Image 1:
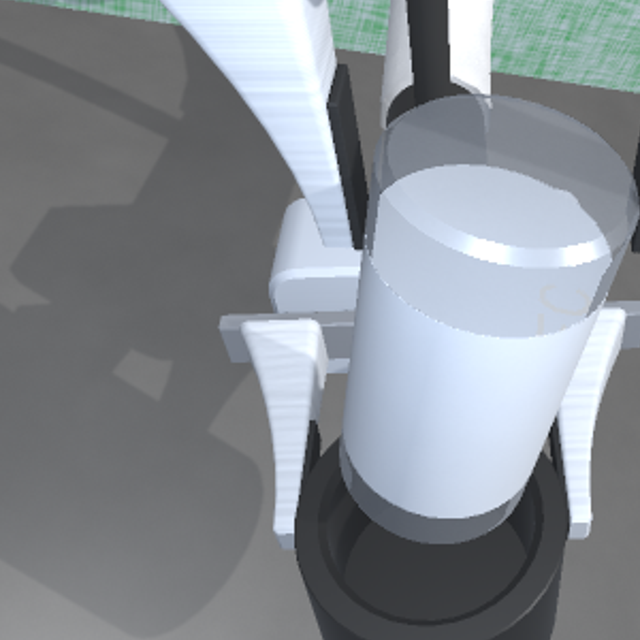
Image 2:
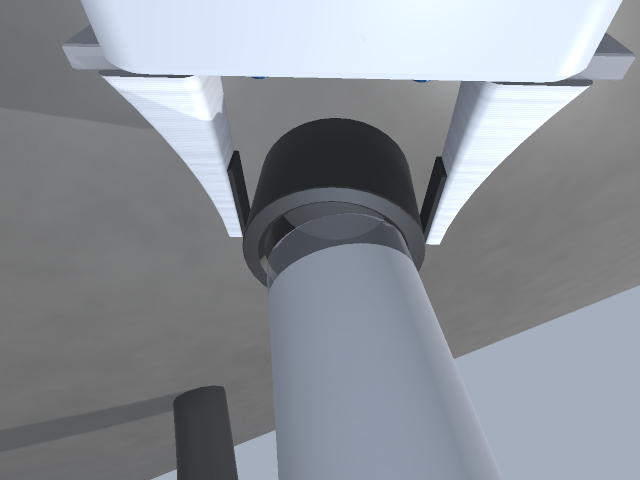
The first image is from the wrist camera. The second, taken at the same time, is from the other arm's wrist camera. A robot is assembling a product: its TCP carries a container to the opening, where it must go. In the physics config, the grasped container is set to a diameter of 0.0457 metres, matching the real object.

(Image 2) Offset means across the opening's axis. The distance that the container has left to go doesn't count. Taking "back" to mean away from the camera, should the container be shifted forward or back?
back
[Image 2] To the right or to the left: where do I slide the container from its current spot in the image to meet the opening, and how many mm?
To the left, 1 mm
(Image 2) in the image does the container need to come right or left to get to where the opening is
left
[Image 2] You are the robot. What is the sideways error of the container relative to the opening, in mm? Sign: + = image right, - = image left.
+1 mm
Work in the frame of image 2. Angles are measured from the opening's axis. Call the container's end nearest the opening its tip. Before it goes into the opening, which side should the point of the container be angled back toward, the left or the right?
It should be angled back toward the right.
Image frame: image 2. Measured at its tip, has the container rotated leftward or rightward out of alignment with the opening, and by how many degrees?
Leftward, 11°
